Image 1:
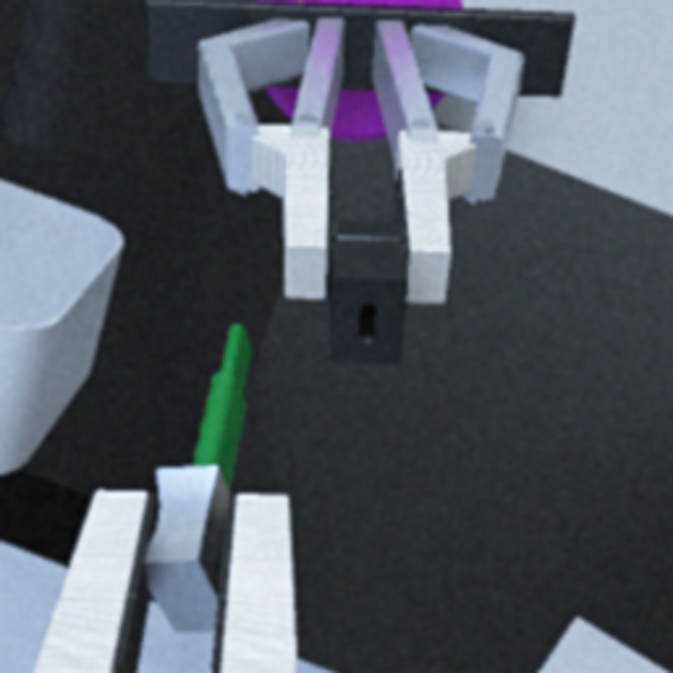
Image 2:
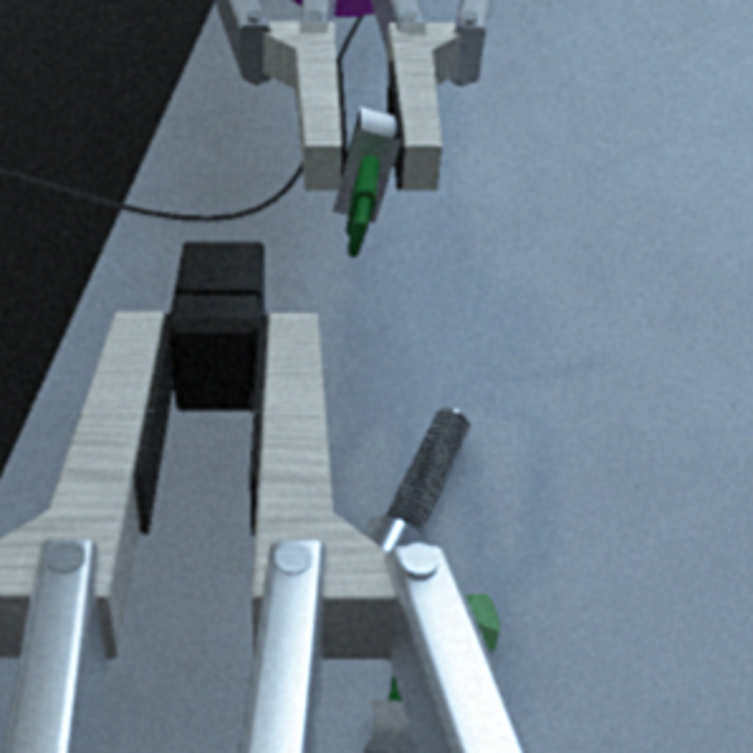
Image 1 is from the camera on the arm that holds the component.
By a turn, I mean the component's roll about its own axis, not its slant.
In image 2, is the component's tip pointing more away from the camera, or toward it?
Toward
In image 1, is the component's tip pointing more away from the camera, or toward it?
Away
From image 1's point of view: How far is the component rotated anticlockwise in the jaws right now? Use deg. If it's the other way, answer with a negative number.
+14
